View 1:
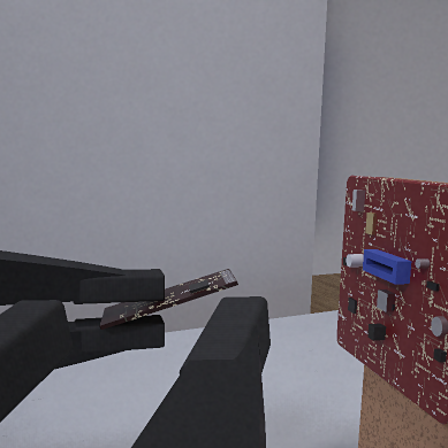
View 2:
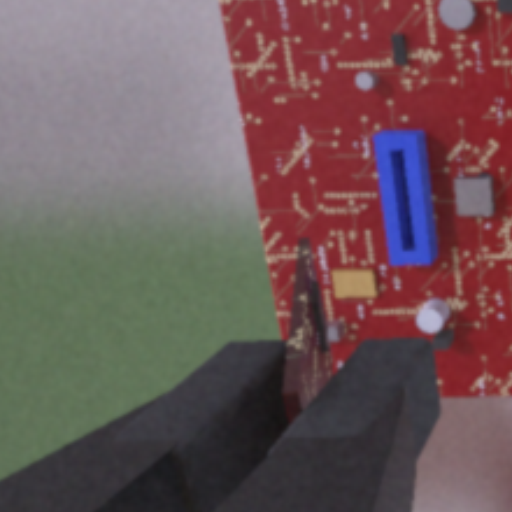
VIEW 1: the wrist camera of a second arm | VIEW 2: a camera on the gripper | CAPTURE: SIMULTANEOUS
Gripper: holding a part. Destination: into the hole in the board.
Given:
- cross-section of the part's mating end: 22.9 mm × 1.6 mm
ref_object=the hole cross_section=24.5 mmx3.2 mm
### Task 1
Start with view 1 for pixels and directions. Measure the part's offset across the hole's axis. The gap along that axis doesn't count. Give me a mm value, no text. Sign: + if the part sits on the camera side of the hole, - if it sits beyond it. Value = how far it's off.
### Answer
-2.3
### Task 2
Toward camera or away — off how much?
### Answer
2.3 mm away from the camera.
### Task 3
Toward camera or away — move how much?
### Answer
2.3 mm toward the camera.
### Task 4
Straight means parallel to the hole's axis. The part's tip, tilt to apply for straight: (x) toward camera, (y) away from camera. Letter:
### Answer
y
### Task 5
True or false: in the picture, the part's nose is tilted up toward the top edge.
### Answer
True
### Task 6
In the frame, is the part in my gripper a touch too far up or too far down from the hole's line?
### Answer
down
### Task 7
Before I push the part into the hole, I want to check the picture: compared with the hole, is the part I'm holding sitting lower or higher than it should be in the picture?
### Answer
lower
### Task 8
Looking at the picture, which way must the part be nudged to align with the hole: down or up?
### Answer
Up
